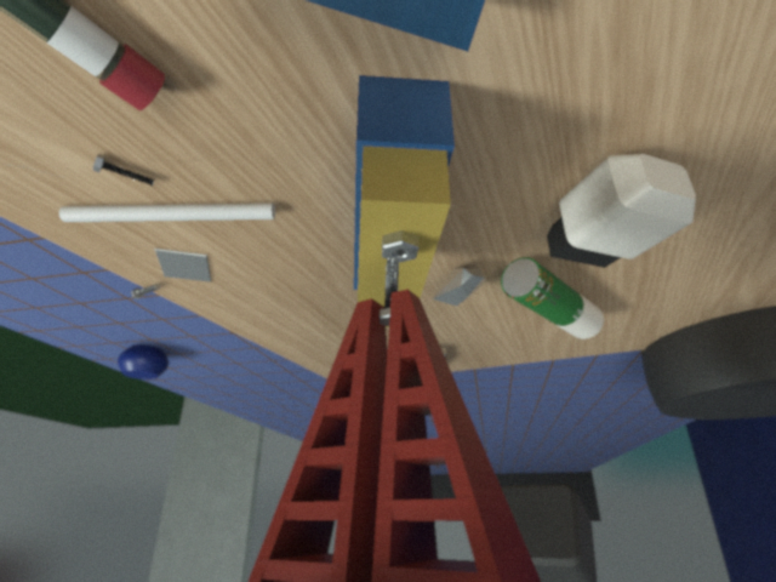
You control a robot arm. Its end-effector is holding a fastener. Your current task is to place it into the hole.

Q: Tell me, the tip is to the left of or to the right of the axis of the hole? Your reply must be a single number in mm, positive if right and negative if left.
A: -2
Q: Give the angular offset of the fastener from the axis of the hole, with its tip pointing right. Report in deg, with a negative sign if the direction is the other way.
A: +2
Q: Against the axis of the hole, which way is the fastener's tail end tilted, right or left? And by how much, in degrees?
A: left, 2°
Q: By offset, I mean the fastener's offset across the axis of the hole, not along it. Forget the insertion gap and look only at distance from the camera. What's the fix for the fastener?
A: Move it away from the camera.
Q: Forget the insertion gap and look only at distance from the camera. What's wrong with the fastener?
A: Too close to the camera.
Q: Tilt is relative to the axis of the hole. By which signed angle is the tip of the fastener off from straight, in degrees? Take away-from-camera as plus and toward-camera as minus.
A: +7°
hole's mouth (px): (400, 253)
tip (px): (392, 261)
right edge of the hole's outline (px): (407, 253)
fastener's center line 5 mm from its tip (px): (392, 279)
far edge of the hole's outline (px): (400, 257)
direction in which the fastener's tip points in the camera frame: [0.04, -0.83, 0.55]
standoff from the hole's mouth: 3 mm
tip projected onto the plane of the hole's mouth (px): (392, 249)
